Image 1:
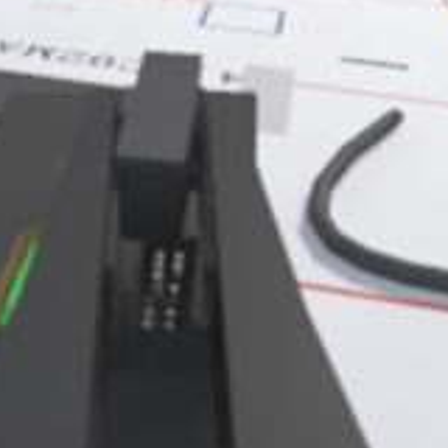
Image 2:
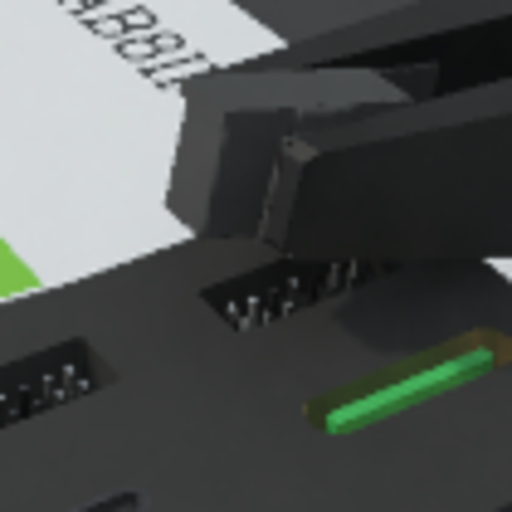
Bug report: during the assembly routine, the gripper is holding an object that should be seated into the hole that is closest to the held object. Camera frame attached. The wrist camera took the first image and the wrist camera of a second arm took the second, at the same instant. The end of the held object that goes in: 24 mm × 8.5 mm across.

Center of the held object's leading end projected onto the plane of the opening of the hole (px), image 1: [164, 256]
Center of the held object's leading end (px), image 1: [161, 186]
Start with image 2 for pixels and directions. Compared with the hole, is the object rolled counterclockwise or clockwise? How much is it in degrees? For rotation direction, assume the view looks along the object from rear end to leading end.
2° clockwise
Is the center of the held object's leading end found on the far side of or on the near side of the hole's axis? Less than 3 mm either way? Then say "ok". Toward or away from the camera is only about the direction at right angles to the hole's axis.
Near side
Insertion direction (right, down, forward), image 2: [-0.03, 0.78, 0.63]
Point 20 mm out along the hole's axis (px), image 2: [314, 138]
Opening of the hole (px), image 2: [302, 279]
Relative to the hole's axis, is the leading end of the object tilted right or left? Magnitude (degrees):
9° left
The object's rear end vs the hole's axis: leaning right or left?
Right
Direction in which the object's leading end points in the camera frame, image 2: [-0.19, 0.87, 0.46]
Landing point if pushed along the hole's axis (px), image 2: [263, 297]
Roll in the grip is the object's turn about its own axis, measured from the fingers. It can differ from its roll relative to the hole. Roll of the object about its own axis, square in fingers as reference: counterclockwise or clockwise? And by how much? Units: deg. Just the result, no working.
7° clockwise
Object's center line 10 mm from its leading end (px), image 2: [288, 135]
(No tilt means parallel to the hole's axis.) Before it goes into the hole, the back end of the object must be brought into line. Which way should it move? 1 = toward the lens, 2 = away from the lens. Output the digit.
1
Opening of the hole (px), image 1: [163, 278]
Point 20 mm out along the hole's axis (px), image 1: [158, 152]
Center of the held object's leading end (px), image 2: [268, 215]
